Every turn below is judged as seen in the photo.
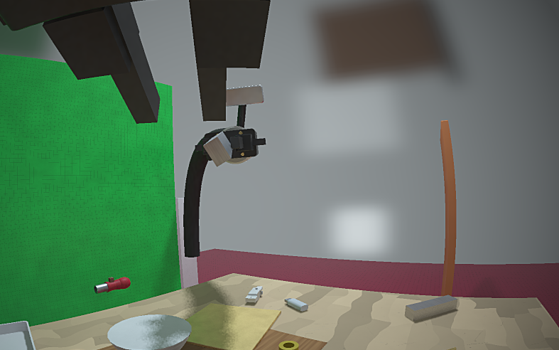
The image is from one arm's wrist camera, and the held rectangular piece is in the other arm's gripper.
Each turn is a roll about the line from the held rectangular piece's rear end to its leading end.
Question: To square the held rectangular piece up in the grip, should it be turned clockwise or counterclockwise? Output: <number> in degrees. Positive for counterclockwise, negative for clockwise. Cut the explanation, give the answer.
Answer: -26

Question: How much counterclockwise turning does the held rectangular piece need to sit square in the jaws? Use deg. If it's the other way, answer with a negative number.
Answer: -26
